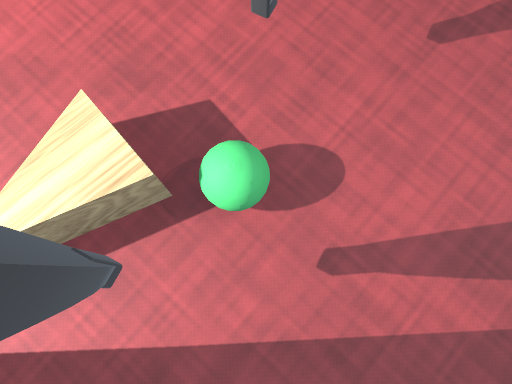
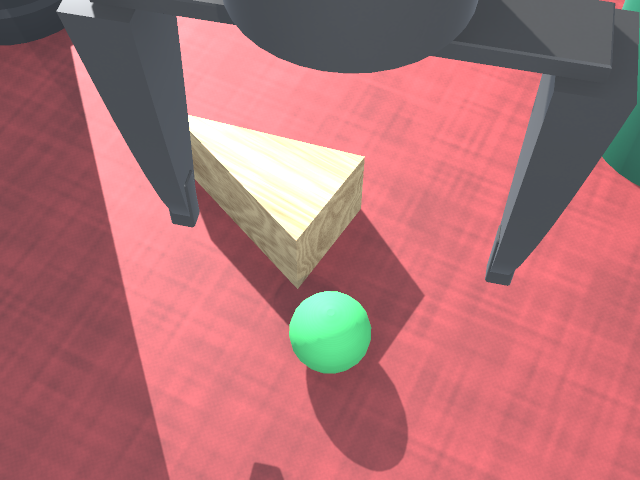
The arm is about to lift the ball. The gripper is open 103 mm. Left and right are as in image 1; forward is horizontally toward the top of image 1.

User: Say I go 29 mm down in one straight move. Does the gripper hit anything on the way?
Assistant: No.
